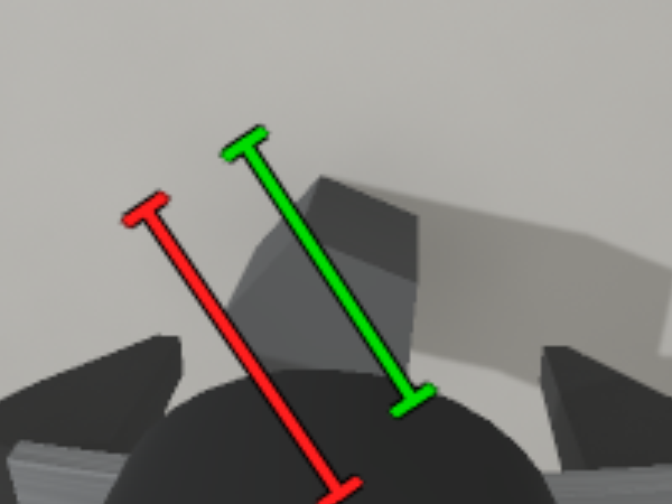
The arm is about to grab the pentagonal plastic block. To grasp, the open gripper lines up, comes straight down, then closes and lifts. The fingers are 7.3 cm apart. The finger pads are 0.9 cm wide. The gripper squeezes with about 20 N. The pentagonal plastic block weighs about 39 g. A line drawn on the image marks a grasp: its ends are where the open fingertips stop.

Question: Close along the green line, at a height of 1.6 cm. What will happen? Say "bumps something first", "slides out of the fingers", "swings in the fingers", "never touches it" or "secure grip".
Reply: secure grip
